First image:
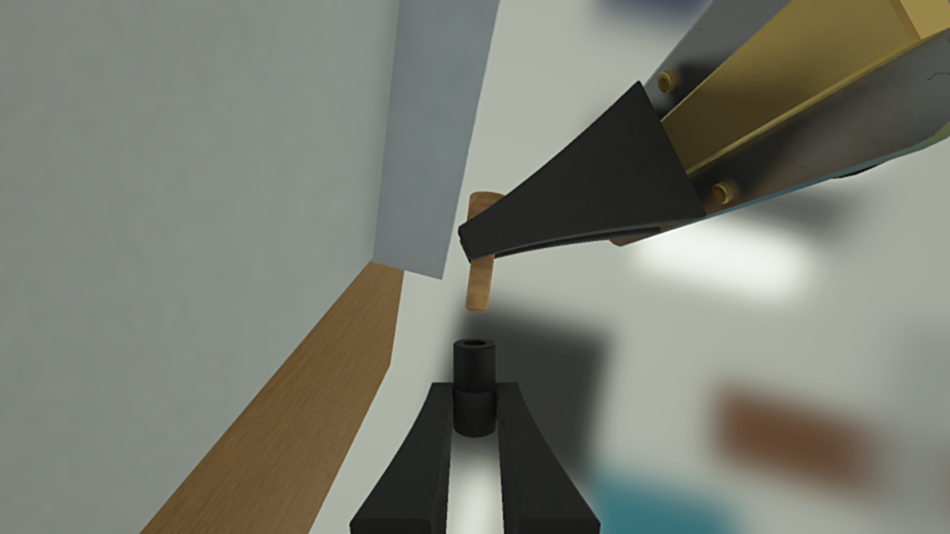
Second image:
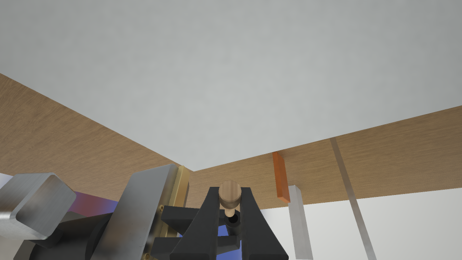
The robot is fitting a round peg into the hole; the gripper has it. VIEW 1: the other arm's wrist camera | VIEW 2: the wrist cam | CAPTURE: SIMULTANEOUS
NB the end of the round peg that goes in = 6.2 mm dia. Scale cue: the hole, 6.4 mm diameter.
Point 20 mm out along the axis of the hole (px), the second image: [229, 202]
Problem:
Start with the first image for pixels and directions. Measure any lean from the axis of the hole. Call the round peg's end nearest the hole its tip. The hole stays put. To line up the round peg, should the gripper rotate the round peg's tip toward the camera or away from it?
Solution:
Rotate the tip 7° away from the camera.
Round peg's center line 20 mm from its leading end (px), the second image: [229, 199]
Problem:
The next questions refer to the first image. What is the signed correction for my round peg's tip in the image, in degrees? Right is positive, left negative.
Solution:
7°
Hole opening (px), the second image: [233, 218]
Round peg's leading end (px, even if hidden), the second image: [229, 212]
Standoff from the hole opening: 8.8 mm
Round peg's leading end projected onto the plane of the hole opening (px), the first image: [475, 344]
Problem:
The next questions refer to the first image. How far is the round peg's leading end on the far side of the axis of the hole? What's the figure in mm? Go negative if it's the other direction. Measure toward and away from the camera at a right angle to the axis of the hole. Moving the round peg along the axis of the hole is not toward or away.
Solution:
-1.3
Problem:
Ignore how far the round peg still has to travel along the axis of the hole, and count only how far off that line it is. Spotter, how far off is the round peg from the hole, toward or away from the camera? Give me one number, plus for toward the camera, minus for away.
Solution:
+1.3 mm
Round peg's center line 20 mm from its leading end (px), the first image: [485, 239]
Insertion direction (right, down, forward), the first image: [0.00, 1.00, 0.05]
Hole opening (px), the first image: [474, 342]
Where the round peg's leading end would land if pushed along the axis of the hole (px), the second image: [231, 218]
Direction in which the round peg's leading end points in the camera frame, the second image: [-0.01, 0.67, 0.75]
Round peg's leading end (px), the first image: [475, 312]
